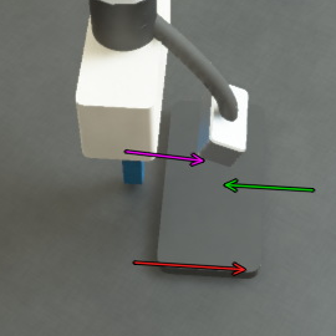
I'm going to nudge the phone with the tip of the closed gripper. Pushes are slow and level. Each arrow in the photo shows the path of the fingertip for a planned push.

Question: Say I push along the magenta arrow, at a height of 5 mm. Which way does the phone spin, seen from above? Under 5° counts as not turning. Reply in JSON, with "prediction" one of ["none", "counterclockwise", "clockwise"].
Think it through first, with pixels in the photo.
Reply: The push goes from (126, 151) to (202, 160).
In the photo, it goes mostly right.
The center of mass is at (213, 184).
The push's line passes above the center of mass.
Pushing right, above the center of mass, turns it clockwise.
Answer: {"prediction": "clockwise"}
